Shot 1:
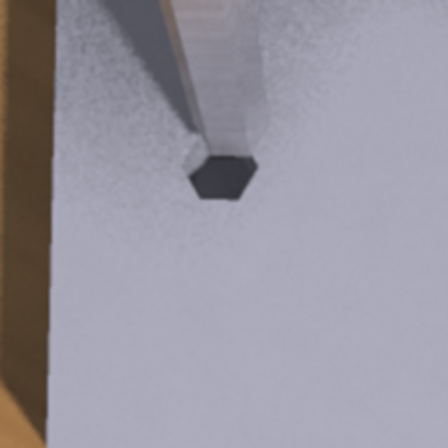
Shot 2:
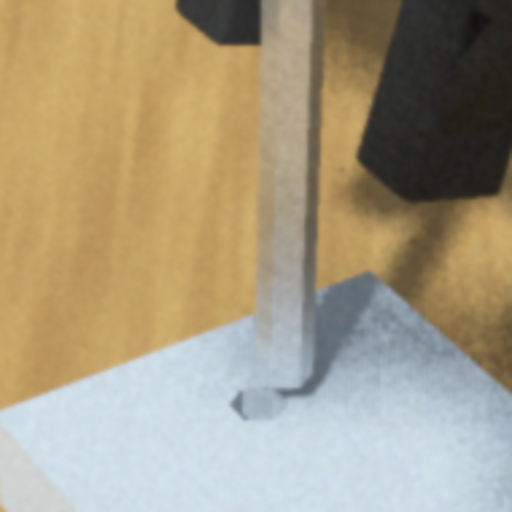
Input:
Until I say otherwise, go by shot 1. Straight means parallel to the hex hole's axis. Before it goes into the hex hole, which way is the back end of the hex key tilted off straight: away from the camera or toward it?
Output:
The back end is tilted 2° away from the camera.
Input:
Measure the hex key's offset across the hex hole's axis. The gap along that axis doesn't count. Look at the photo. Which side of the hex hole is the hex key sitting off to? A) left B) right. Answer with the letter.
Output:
B
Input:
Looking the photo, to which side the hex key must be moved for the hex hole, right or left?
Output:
Left
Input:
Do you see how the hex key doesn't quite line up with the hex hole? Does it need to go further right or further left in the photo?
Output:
It needs to go further left.
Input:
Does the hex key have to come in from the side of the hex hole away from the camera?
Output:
Yes
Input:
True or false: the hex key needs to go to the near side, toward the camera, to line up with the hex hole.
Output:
True
